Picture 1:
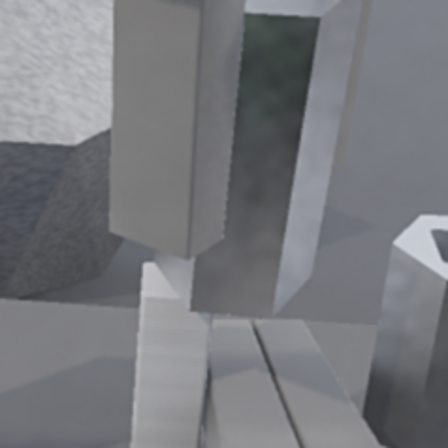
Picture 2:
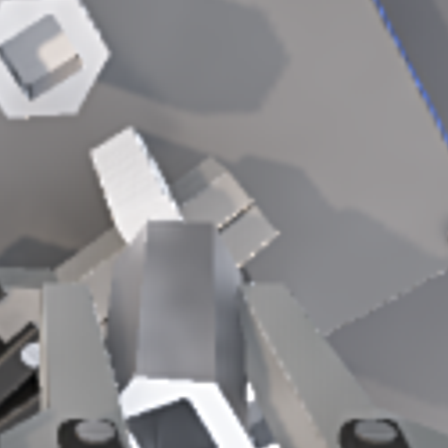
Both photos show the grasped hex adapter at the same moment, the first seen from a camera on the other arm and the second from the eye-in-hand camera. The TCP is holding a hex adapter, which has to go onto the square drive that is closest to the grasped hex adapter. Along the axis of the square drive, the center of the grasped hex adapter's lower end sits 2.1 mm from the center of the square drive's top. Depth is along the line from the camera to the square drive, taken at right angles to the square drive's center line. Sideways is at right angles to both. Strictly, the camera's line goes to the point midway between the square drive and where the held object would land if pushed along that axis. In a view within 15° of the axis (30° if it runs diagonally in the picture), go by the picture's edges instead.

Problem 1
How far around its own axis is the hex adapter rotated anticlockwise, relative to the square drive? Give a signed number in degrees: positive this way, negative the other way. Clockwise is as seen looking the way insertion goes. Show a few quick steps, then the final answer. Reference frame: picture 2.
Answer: Across its leading end, its midline runs from [128, 287] to [227, 247]
Matched to the square drive, that would run from [129, 288] to [226, 245]
So it's rolled about 2° clockwise
So: -2
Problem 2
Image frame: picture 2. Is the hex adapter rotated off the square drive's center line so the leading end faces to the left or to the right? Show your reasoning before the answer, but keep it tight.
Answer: Leading end at [176, 267]
30 mm back along its center line: [173, 376]
If it were straight, that would be at [216, 356]
The difference has a component of 47.8 px to the left
At about 7.11 px/mm, that's 47.8 / 7.11 = 6.7 mm
Its back end leans asin(6.7 / 30) = 13° that way, so its leading end points to the right
So: Right
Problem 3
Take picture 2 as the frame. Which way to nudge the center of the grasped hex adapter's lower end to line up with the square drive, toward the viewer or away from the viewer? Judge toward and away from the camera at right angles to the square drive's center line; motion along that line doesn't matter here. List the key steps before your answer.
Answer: Picture 2: leading end at [176, 267], square drive at [154, 230]
Picture 1: leading end at [231, 270], square drive at [178, 281]
Let g be the gap along the axis, d the offset away from picture 2's camera, and s the offset to the right in picture 2
s ≈ 1.0 mm
In picture 2 it looks 7.0 mm out along the axis: 0.42 g + 0.91 d - 0.01 s = 7.0
In picture 1 it looks 2.0 mm out along the axis: 0.88 g - 0.05 d + 0.48 s = 2.0
Solving: g = 2.1 mm, d = 6.7 mm
So: Toward
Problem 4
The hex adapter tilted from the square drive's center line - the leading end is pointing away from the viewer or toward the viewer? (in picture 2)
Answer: Toward
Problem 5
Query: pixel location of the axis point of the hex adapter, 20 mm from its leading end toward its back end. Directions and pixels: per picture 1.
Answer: [247, 146]
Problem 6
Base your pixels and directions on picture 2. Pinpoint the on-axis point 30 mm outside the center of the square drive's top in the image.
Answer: [189, 313]
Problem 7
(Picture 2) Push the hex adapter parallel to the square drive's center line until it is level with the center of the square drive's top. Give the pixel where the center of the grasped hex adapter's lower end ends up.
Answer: [174, 262]
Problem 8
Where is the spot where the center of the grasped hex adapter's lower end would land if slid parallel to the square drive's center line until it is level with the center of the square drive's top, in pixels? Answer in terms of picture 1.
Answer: [230, 284]
